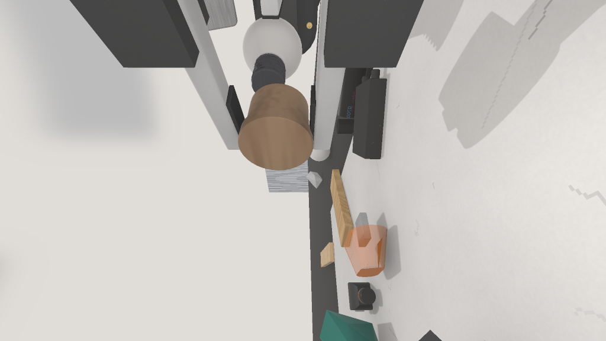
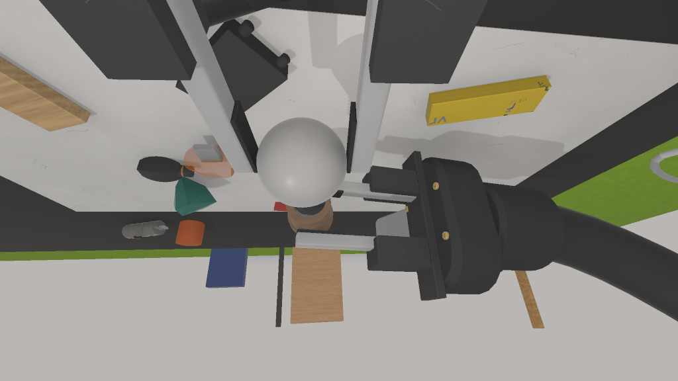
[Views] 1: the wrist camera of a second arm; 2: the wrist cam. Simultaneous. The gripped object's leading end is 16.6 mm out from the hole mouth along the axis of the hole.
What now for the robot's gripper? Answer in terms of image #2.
Move the gripped object 1.0 mm to the left and 6.9 mm away from the viewer. Then guide it straight in.
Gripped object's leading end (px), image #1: (267, 85)
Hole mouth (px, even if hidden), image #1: (279, 109)
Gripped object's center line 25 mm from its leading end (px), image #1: (271, 61)
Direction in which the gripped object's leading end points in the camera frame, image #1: [0.02, 0.77, -0.64]
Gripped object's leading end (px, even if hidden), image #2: (310, 201)
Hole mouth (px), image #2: (308, 202)
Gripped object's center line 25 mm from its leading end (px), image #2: (305, 178)
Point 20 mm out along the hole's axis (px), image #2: (305, 186)
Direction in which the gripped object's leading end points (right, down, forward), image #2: [-0.02, 0.43, 0.90]
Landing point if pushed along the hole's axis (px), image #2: (311, 212)
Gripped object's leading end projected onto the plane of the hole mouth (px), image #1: (264, 105)
